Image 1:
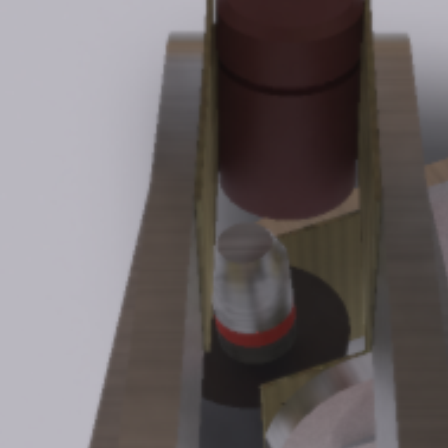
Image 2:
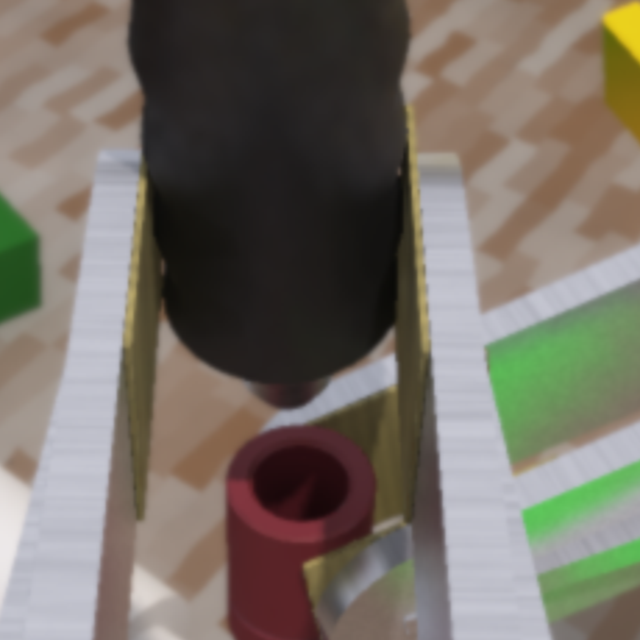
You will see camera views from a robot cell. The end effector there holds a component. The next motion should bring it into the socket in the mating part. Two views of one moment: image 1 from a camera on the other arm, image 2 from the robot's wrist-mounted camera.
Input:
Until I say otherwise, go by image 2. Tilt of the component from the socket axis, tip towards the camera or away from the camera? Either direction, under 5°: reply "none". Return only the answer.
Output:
away
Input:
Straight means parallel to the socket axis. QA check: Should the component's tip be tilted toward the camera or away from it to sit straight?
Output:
The tip should be tilted 7° toward the camera.
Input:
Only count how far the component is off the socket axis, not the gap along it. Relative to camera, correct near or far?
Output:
Near
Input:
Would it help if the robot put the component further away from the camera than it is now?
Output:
No
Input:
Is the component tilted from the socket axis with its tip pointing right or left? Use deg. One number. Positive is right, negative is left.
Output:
+3
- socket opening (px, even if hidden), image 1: (287, 178)
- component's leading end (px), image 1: (244, 242)
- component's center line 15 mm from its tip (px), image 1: (257, 329)
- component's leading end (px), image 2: (287, 383)
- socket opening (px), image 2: (301, 479)
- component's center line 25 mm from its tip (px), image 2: (278, 217)
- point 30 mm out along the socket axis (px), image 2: (308, 262)
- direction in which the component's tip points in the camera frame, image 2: [0.04, 0.66, 0.75]
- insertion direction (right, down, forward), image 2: [-0.01, 0.75, 0.66]
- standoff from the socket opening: 9.1 mm
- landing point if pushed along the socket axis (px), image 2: (286, 444)
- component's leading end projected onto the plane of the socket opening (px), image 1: (244, 179)
